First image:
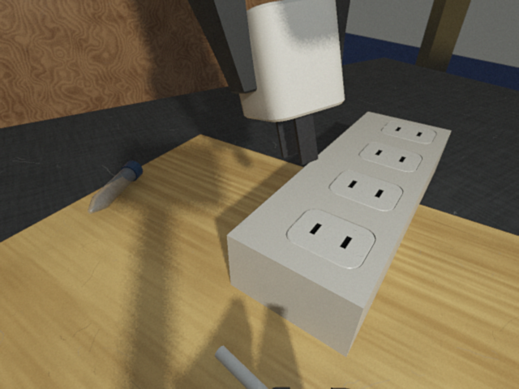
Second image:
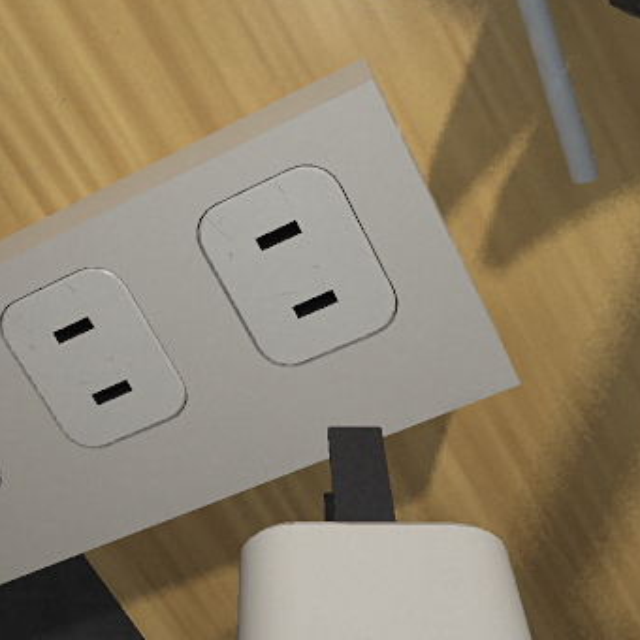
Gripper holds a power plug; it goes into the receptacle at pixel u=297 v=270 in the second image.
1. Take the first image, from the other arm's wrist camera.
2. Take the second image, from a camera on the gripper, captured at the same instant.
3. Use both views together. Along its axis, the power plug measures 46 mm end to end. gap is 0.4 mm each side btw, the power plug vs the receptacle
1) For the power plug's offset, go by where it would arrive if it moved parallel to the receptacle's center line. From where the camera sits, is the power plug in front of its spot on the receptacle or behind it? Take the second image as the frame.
behind
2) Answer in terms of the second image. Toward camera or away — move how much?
13 mm toward the camera.
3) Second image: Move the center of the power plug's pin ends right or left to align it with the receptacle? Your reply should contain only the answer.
Left
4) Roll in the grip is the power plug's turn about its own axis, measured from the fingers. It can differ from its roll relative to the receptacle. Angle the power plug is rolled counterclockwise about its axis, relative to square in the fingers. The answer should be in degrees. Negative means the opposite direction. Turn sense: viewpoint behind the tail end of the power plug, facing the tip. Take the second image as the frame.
0
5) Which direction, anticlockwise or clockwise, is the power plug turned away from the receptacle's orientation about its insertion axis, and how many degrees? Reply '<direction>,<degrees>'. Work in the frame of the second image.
clockwise,28
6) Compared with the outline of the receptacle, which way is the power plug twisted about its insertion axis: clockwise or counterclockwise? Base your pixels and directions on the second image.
It's twisted clockwise.
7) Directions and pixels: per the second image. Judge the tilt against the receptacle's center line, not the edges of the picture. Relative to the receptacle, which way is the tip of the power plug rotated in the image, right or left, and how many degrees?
Left, 5 degrees
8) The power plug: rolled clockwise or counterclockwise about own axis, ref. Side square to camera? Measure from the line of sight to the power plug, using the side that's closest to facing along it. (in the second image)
Clockwise
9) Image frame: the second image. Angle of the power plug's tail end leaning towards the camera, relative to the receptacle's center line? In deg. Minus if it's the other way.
-17
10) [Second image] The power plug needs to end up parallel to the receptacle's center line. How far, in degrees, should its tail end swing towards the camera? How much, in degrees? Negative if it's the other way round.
17
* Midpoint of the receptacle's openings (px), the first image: (330, 235)
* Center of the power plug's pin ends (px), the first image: (299, 158)
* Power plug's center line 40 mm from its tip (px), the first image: (279, 32)
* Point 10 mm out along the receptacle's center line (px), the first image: (334, 215)
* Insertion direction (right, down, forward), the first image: [0.00, 0.80, 0.60]
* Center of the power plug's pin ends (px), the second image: (350, 462)
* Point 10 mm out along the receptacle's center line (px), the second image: (293, 296)
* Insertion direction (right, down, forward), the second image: [0.10, -0.28, 0.96]
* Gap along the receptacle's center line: 29 mm
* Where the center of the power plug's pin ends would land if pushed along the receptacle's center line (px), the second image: (347, 351)
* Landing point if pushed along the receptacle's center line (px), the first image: (293, 220)
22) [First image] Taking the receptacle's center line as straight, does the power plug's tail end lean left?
Yes
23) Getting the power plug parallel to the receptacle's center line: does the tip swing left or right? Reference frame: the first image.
Left
